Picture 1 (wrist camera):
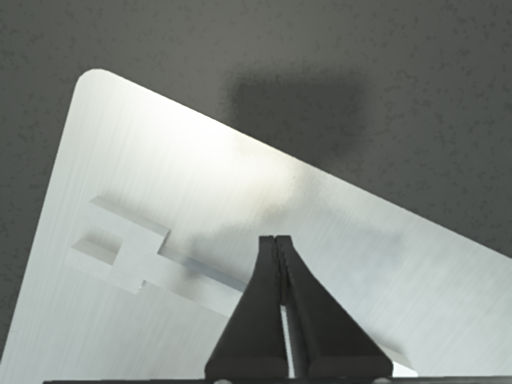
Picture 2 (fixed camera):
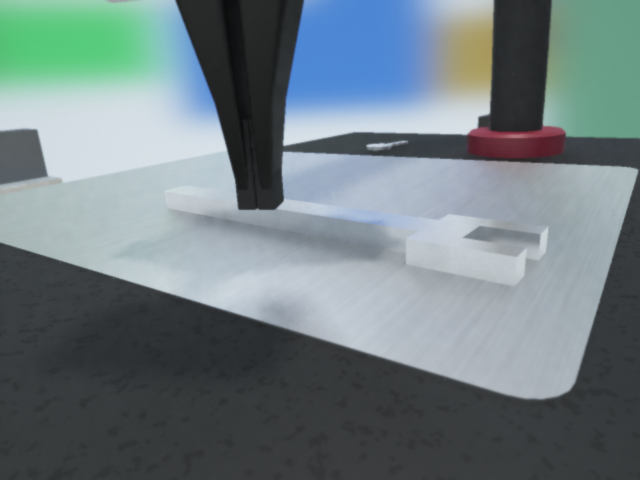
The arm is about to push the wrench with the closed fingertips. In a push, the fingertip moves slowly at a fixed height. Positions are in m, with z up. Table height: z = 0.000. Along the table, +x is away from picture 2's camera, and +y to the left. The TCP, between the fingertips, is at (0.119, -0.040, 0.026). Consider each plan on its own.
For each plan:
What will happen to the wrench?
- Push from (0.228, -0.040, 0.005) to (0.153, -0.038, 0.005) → It slides, and turns counterclockwise by about 25° (seen from above).
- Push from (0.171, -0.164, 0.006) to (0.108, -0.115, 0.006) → It slides, and turns clockwise by about 20° (seen from above).
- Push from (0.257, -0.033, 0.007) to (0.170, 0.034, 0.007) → It slides, and turns counterclockwise by about 30° (seen from above).
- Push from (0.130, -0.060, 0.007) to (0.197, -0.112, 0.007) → It slides, and turns counterclockwise by about 30° (seen from above).
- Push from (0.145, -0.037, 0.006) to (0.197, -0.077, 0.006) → It slides, and turns clockwise by about 25° (seen from above).
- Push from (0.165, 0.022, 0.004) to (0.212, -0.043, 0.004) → It slides, and turns clockwise by about 20° (seen from above).
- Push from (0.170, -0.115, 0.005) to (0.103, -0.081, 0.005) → It slides, and turns clockwise by about 25° (seen from above).
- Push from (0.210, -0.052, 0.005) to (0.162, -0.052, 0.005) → It slides, and turns counterclockwise by about 15° (seen from above).
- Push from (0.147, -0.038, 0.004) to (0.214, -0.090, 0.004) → It slides, and turns clockwise by about 35° (seen from above).
